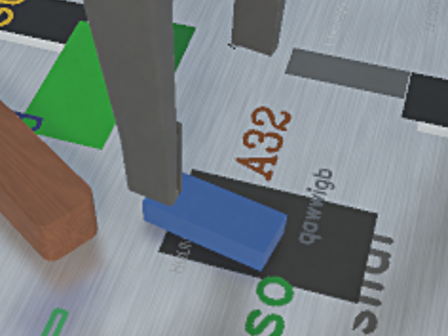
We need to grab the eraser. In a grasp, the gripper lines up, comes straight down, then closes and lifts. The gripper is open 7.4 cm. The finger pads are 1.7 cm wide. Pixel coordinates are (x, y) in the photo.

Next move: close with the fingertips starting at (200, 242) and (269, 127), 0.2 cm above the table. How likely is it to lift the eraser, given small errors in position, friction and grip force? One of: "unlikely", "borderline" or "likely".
borderline
